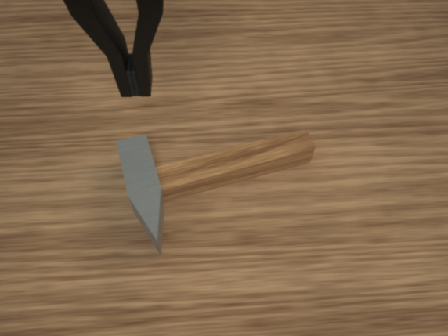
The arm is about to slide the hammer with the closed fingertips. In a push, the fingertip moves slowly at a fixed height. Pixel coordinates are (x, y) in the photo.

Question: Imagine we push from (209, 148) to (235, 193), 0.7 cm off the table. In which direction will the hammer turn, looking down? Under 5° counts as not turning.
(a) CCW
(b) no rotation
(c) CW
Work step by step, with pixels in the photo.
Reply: In the photo, it goes mostly down.
The center of mass is at (150, 181). Projected to the push's height, it's at (151, 186).
The push's line passes right of the center of mass.
Pushing down, right of the center of mass, turns it clockwise.
Answer: c
